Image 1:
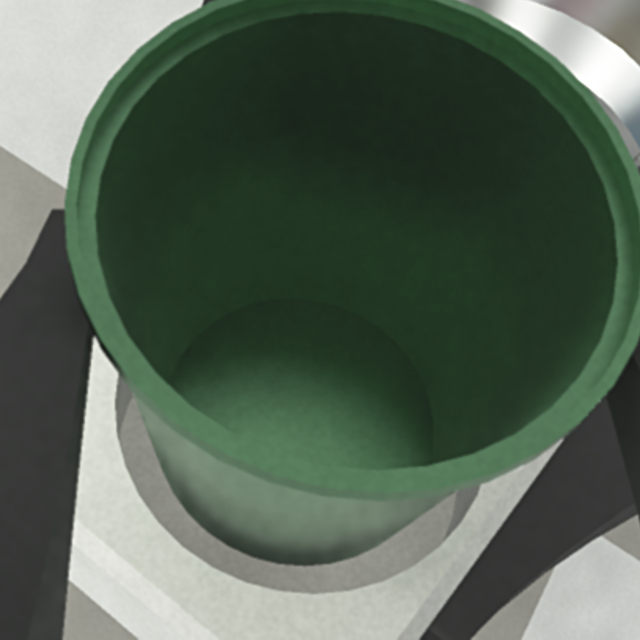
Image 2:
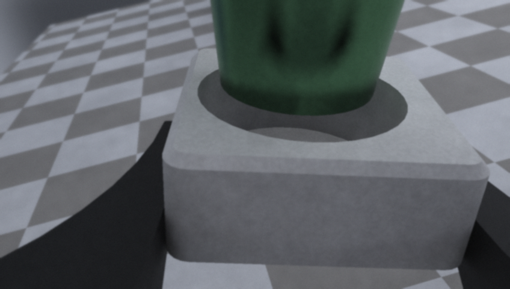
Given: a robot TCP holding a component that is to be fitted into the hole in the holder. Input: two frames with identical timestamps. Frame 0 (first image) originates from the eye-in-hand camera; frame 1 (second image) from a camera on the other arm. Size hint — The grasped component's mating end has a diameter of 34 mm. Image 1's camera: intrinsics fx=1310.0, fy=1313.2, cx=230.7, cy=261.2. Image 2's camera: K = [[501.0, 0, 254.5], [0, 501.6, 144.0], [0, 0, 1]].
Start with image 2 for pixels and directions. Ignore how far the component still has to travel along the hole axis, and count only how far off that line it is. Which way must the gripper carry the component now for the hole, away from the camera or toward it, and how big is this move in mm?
Toward the camera, 3 mm.
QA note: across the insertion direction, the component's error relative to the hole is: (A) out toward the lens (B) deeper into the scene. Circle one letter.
B
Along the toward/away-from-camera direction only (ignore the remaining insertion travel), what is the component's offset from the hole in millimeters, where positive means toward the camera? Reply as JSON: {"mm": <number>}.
{"mm": -3}
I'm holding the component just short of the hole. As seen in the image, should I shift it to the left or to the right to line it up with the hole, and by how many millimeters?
To the right, 1 mm
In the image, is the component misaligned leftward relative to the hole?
Yes
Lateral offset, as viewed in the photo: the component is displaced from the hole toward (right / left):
Left
